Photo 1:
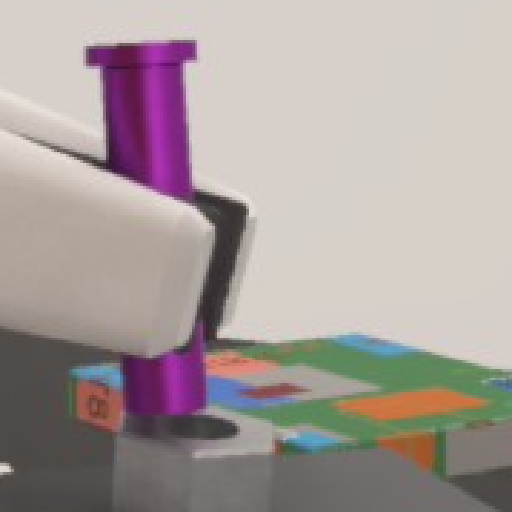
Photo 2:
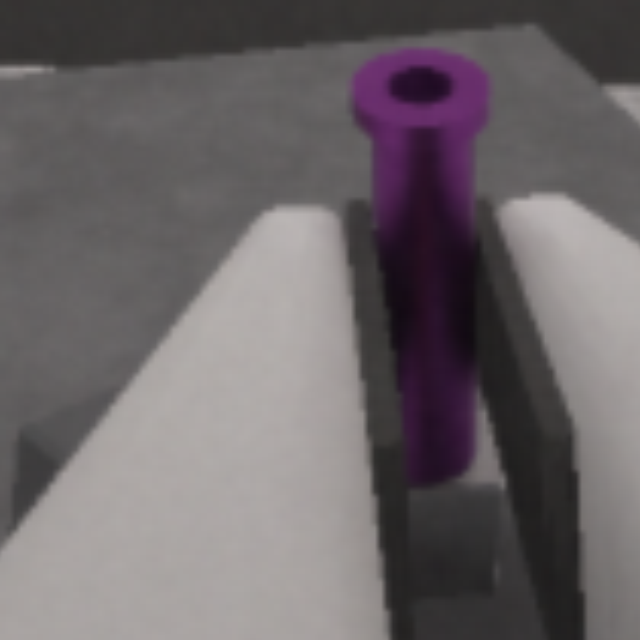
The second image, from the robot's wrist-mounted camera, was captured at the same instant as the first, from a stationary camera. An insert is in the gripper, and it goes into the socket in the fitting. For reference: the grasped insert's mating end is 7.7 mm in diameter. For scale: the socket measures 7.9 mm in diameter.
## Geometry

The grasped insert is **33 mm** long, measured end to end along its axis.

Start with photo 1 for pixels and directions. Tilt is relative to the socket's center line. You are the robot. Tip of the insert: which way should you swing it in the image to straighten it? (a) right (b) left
b
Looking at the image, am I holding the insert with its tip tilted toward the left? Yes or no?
No
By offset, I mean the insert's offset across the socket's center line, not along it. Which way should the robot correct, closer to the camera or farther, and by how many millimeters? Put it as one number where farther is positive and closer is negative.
-0.9 mm
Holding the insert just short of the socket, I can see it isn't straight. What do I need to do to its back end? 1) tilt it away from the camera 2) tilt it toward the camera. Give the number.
2
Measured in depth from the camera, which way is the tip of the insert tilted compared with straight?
Toward the camera
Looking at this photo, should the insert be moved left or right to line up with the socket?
It should be moved right.
